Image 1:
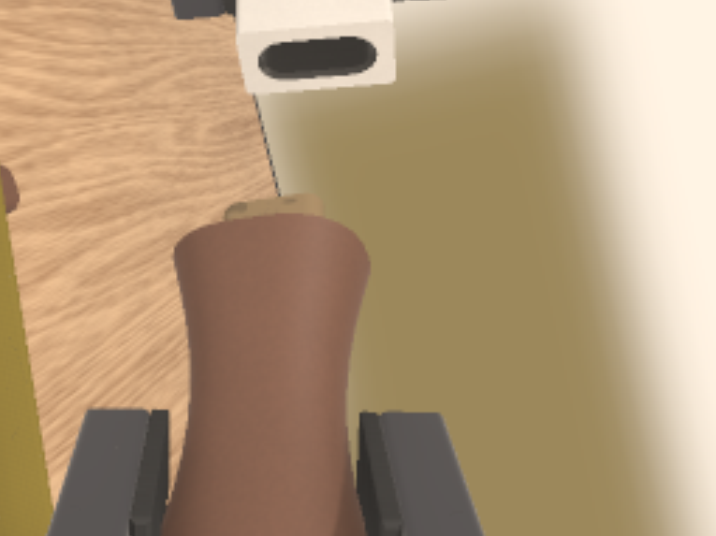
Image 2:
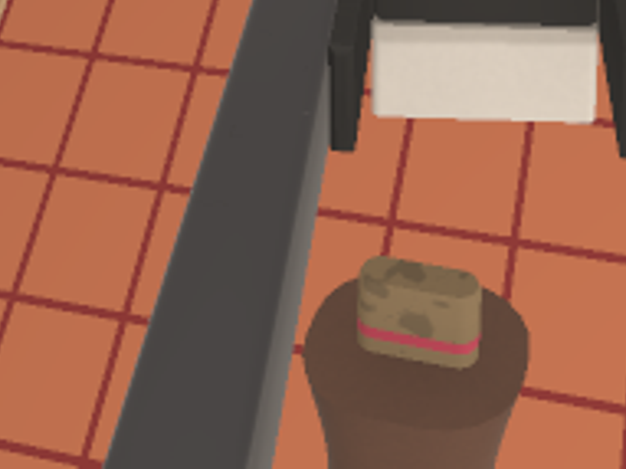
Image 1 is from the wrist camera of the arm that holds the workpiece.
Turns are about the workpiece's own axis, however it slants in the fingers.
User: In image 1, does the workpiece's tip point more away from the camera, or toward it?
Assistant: away
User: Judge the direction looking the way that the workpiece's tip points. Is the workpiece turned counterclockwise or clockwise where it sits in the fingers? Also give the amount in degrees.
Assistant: counterclockwise, 18°
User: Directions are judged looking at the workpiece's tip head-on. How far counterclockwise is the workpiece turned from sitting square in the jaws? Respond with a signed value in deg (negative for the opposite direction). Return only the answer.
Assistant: -18
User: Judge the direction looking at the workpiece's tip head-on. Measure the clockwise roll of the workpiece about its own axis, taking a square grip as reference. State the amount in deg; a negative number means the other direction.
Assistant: 18
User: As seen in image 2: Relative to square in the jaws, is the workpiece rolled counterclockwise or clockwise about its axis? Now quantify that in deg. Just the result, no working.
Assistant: clockwise, 18°
